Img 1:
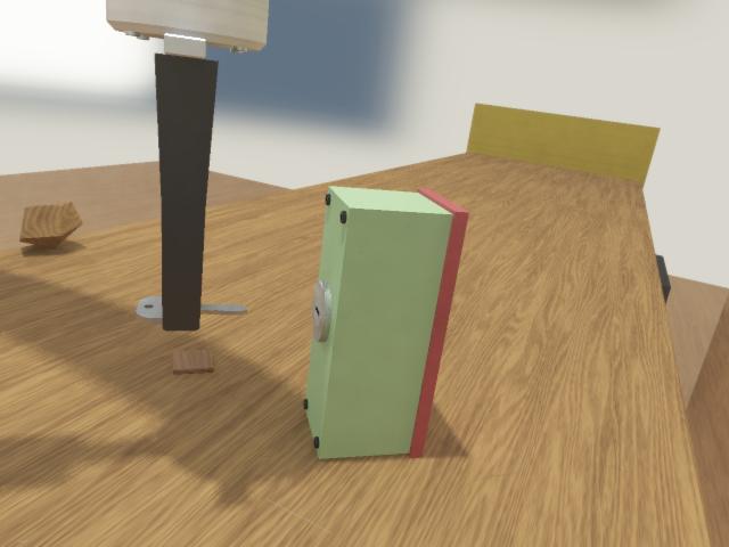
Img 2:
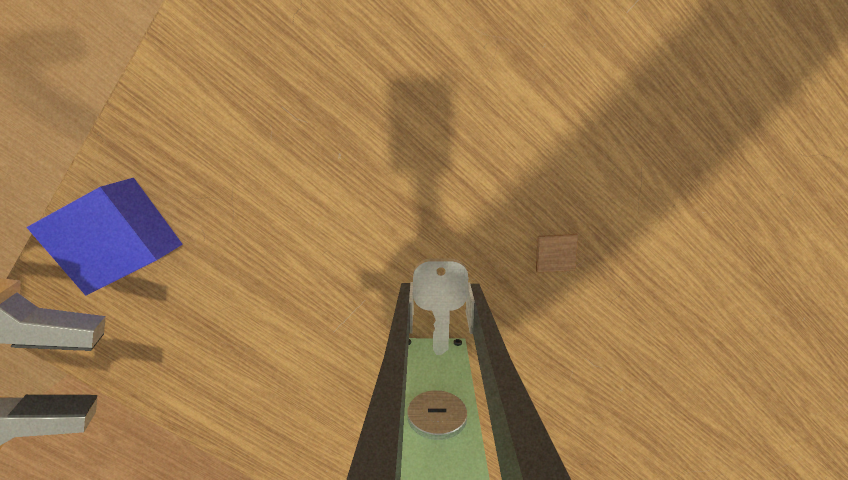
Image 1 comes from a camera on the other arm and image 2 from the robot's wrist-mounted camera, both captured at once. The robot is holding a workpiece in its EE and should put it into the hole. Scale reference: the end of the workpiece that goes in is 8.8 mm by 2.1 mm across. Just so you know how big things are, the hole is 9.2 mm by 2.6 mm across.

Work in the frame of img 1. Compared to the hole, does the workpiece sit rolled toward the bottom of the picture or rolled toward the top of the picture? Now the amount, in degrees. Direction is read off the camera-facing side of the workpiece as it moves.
0 degrees
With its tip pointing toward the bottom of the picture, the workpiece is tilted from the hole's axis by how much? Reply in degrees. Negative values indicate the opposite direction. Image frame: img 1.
0
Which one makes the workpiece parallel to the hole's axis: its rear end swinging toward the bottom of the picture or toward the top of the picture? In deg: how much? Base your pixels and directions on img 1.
0 degrees
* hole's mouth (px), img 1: (317, 311)
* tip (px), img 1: (246, 310)
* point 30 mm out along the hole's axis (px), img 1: (254, 310)
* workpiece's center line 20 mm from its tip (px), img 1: (202, 310)
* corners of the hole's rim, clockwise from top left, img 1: (316, 304), (319, 312), (319, 317), (315, 309)
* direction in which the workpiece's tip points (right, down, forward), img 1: [0.96, 0.03, 0.28]
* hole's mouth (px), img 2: (437, 410)
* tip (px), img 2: (438, 353)
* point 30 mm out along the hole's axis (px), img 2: (438, 360)
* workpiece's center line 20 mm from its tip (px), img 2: (439, 316)
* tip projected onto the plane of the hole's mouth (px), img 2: (437, 410)
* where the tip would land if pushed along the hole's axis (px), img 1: (317, 311)
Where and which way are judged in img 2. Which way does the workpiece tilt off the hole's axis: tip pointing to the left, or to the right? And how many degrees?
0 degrees
